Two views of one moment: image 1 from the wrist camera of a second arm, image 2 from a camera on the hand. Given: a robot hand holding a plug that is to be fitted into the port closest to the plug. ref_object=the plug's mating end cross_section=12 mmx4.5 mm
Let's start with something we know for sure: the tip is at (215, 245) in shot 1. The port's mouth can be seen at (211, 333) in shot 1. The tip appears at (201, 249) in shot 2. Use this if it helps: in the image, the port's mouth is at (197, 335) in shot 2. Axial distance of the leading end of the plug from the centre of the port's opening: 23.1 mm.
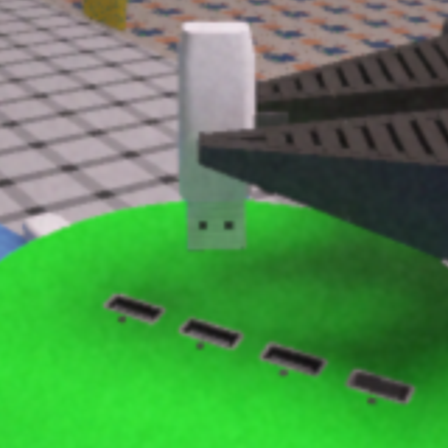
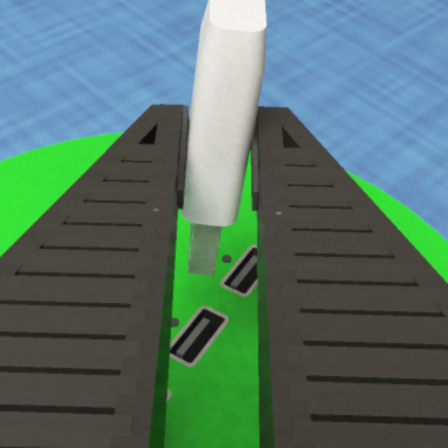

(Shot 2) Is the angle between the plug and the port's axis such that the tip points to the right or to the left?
Left
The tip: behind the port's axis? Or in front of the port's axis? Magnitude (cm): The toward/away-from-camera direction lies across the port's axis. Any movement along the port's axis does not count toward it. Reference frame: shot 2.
In front, 0.07 cm
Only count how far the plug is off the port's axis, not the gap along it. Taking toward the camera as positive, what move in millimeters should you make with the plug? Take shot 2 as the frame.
-0.7 mm
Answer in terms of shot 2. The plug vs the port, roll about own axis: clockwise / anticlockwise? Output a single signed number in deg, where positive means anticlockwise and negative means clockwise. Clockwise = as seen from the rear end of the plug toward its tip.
+30
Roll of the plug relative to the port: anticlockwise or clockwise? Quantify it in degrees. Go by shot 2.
Anticlockwise, 30°
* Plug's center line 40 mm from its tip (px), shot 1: (215, 59)
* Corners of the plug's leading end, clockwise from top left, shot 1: (186, 240), (243, 239), (244, 249), (186, 250)
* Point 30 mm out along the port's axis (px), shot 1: (212, 217)
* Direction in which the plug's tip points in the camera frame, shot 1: [-0.02, 0.89, 0.45]
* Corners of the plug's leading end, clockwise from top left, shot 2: (189, 224), (215, 226), (214, 276), (186, 274)
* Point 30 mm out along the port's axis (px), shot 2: (201, 216)
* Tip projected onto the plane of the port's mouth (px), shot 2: (198, 338)
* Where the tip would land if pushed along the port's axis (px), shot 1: (213, 332)
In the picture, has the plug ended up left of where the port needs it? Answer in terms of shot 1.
No
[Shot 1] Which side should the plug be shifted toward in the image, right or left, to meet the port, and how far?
Left, 0.7 mm
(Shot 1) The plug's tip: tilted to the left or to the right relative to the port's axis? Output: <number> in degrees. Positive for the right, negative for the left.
+1
